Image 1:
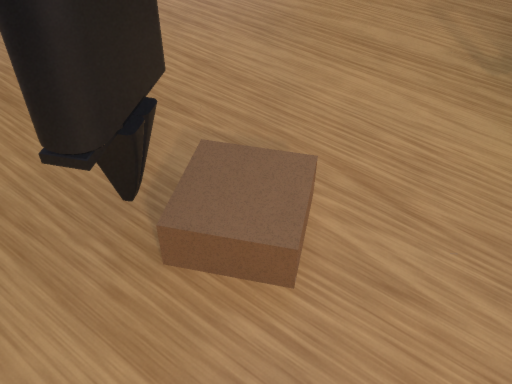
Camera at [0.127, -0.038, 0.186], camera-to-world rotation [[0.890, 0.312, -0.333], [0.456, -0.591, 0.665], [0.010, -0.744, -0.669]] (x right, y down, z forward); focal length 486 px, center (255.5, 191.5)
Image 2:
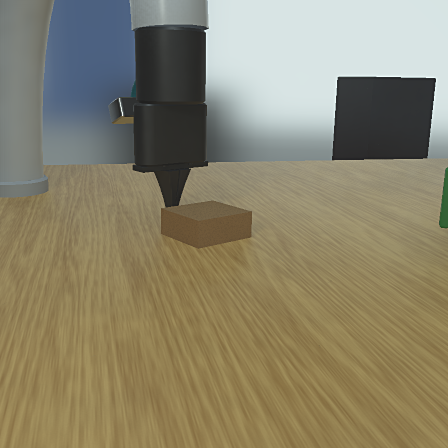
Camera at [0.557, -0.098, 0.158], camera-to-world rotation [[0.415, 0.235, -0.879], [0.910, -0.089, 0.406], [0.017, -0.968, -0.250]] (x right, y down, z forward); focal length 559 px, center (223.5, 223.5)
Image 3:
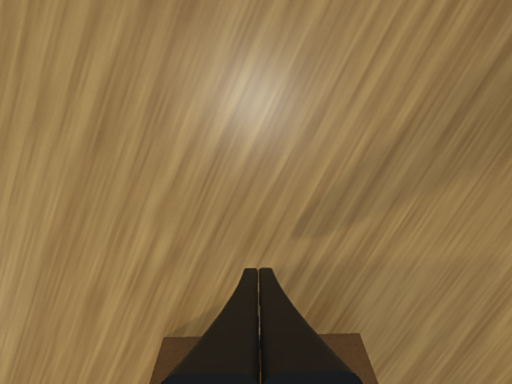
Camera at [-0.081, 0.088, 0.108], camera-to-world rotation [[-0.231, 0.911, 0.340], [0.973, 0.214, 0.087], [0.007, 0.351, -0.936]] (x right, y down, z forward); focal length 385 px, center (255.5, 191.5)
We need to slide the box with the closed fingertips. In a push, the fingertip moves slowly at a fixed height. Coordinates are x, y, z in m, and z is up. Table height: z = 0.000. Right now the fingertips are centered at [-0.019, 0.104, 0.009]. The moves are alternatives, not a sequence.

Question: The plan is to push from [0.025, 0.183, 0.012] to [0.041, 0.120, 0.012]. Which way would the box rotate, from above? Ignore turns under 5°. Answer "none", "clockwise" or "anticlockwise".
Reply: none

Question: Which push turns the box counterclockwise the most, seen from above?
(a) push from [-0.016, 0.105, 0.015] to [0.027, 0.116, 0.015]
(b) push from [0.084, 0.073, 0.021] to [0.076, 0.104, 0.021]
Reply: (b)

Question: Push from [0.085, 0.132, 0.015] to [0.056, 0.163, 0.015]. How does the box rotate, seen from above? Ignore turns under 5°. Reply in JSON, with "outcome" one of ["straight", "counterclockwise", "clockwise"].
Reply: {"outcome": "counterclockwise"}
